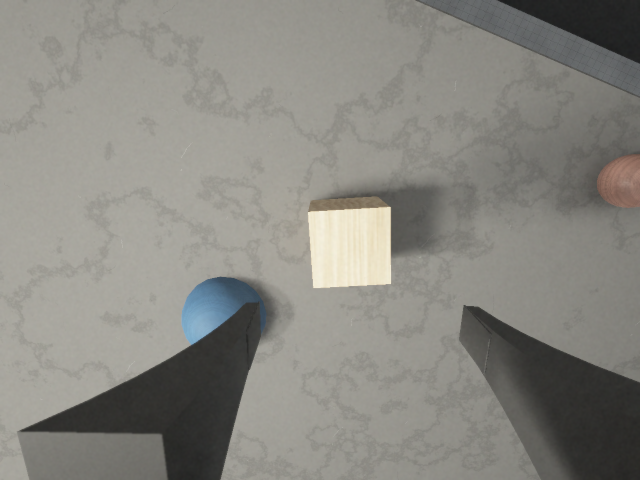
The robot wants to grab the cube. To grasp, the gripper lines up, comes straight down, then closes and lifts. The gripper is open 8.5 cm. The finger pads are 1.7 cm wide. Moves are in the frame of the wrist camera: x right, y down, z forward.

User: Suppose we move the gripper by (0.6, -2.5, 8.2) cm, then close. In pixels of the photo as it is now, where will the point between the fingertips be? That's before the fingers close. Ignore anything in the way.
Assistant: (354, 254)

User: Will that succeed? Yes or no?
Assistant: No
